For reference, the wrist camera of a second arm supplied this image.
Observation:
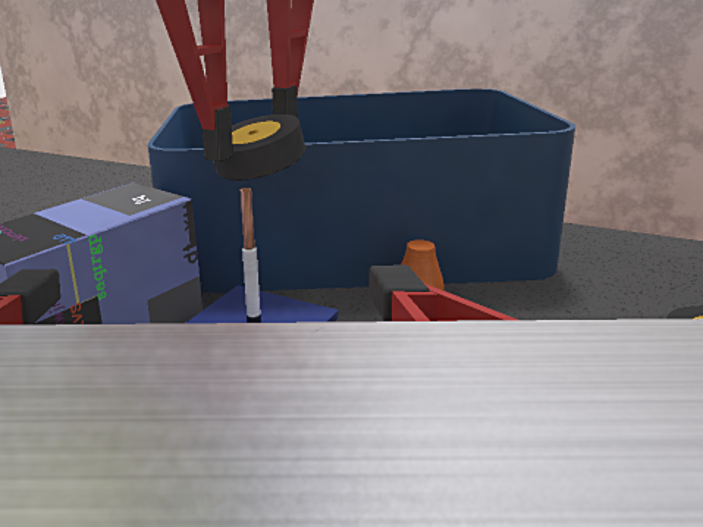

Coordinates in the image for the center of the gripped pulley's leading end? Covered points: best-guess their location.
(260, 160)

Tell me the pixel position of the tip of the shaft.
(245, 188)

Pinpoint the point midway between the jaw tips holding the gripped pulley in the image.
(255, 143)

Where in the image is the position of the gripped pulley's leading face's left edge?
(216, 171)

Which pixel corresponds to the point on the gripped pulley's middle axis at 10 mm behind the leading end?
(255, 139)

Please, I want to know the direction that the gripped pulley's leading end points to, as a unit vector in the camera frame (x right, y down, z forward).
[0.26, 0.87, 0.43]

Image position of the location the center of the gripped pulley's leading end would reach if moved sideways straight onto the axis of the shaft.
(244, 167)

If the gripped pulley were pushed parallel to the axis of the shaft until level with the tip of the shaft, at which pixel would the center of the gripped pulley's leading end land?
(262, 181)

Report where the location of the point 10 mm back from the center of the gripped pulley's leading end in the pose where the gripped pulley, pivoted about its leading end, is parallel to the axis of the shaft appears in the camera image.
(259, 138)

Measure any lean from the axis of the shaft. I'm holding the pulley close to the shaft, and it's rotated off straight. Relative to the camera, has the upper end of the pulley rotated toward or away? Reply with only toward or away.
toward

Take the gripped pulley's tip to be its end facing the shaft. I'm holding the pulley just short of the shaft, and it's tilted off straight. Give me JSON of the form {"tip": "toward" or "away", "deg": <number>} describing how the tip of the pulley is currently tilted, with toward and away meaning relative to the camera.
{"tip": "away", "deg": 5}

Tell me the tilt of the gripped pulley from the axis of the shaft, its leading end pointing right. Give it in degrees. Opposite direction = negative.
+12

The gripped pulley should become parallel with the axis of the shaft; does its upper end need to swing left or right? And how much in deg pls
right, 12 deg

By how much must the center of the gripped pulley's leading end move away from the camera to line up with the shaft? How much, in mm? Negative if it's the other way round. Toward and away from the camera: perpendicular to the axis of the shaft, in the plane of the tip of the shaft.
-10

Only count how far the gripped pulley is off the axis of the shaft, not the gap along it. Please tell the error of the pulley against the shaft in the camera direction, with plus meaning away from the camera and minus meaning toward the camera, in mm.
+10 mm
